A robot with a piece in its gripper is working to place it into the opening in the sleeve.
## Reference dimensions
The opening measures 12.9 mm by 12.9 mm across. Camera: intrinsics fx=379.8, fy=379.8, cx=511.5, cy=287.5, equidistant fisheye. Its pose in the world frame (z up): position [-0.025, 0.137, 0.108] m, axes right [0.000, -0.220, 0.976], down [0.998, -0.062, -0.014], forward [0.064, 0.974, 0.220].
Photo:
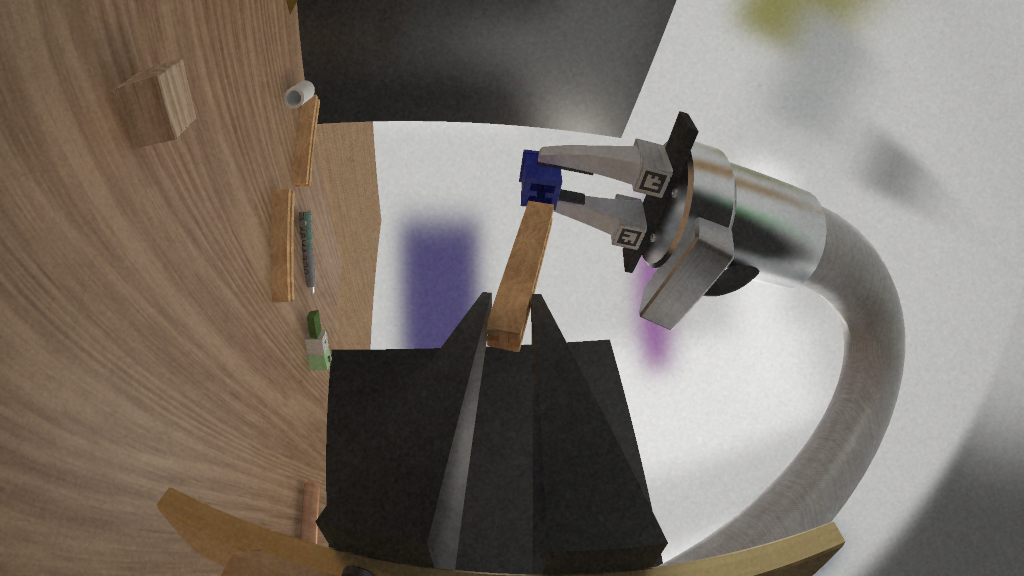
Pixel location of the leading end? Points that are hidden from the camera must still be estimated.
(540, 212)
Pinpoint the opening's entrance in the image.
(541, 194)
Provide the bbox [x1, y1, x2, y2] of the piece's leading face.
[528, 201, 552, 222]
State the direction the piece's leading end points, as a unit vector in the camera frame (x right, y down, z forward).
[0.23, -0.74, 0.63]
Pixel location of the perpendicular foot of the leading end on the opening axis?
(541, 216)
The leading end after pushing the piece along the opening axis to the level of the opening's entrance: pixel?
(540, 190)
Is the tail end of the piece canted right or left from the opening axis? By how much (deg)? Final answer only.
Left, 11°
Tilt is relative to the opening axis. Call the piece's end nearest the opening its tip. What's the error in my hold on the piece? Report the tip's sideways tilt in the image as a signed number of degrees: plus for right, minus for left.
11°
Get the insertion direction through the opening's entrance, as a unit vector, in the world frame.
[-0.74, 0.65, 0.19]
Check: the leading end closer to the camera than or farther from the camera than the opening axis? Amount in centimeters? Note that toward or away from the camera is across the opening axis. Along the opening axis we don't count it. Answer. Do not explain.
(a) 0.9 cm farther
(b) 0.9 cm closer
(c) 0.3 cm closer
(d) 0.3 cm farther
c
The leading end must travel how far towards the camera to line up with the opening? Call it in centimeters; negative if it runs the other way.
-0.3
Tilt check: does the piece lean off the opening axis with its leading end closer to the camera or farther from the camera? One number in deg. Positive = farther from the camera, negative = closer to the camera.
+2
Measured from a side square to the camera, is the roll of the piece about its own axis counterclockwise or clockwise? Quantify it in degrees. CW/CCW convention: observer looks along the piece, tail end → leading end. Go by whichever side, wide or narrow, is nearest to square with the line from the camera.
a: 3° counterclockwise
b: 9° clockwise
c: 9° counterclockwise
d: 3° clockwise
c
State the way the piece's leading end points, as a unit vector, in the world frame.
[-0.70, 0.61, 0.37]
